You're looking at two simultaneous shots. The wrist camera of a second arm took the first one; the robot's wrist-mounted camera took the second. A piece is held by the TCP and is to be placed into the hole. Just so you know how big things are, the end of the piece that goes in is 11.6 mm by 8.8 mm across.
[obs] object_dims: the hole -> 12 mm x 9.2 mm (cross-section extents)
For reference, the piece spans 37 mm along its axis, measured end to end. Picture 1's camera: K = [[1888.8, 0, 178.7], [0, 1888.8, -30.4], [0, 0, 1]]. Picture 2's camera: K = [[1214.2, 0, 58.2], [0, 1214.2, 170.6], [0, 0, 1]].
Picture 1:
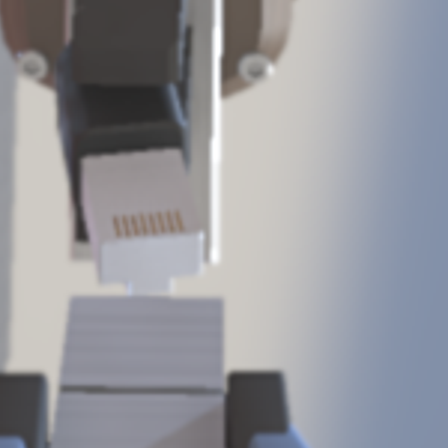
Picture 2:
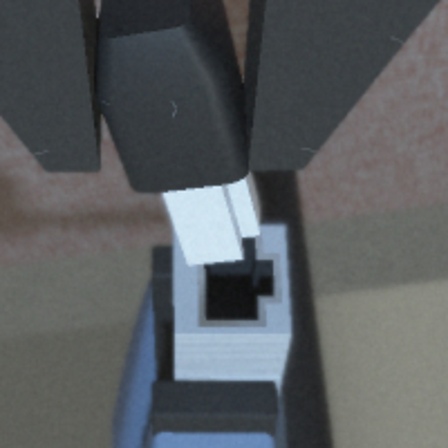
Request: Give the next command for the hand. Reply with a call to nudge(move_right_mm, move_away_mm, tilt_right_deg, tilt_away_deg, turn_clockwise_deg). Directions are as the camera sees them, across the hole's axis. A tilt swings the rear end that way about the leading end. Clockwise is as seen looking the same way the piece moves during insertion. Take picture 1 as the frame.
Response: nudge(0.2, 2.5, 12, 11, 0)
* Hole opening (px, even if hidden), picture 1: (146, 358)
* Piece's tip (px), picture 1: (151, 259)
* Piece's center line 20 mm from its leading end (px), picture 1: (123, 146)
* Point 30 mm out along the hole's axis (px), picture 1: (155, 215)
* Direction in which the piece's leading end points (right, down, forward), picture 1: [0.17, 0.55, -0.82]
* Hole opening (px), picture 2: (230, 278)
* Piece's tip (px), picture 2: (215, 225)
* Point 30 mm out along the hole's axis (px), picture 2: (240, 169)
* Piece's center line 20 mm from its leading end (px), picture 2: (181, 116)
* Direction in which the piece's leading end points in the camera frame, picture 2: [0.28, 0.63, 0.72]
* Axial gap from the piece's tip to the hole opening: 15.8 mm
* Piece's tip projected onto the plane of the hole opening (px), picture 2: (212, 277)
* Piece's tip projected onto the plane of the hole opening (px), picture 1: (146, 338)

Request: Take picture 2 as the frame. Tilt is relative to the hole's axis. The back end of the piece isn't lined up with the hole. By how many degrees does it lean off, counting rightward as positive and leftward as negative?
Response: -13°
